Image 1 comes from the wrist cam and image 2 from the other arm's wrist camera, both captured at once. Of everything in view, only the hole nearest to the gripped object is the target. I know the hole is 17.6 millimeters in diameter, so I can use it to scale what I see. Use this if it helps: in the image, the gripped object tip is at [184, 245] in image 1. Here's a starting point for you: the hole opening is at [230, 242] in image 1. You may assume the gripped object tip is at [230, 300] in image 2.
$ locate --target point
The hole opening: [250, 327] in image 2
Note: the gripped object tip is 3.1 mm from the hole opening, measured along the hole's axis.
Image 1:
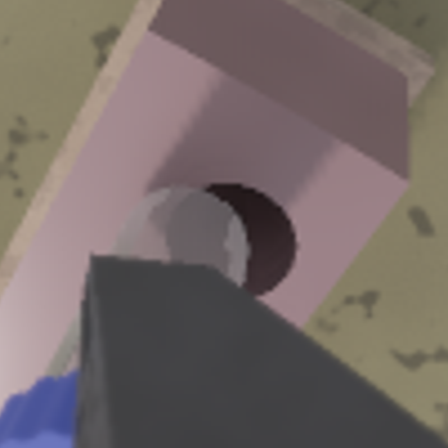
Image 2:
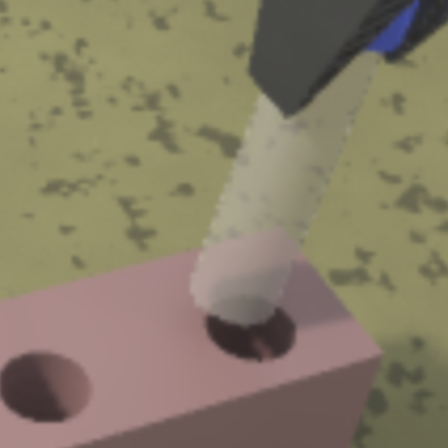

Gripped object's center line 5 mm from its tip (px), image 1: [179, 258]
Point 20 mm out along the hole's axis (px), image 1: [209, 325]
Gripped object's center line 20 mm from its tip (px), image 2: [263, 215]
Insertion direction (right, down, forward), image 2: [-0.03, 0.69, 0.72]
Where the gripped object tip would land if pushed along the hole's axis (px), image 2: [227, 311]
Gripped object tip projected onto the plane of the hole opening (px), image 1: [188, 234]

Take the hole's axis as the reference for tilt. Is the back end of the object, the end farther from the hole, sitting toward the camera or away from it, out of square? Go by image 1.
Toward the camera
